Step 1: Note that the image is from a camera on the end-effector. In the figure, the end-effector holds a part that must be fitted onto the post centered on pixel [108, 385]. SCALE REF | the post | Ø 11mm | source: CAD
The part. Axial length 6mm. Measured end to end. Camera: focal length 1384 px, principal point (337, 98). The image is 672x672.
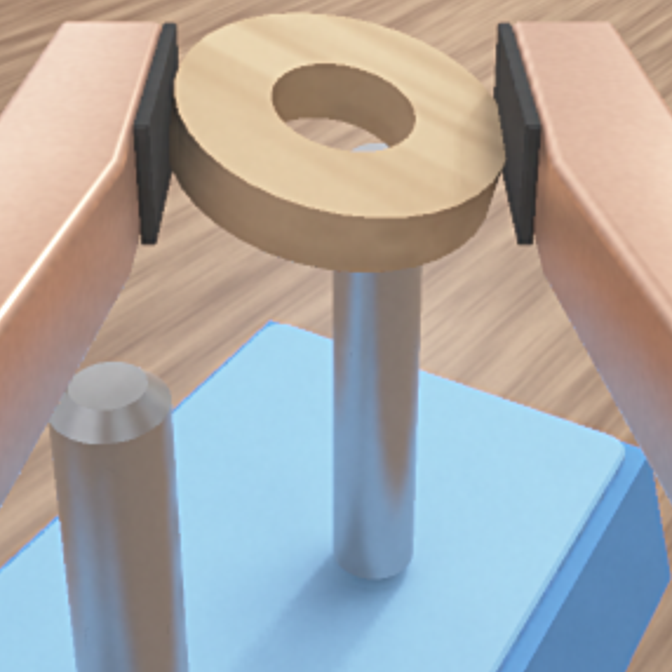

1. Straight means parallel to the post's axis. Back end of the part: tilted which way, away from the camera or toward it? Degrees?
Toward the camera, 11°
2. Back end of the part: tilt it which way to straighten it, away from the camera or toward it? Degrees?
Away from the camera, 11°
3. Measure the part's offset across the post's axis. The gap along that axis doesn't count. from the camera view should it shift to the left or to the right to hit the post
to the left
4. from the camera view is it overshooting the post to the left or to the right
to the right
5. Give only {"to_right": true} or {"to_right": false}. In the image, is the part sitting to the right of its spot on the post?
{"to_right": true}
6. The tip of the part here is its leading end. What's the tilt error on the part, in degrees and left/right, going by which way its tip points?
10° left
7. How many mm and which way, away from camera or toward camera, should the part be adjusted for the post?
2.2 mm away from the camera.
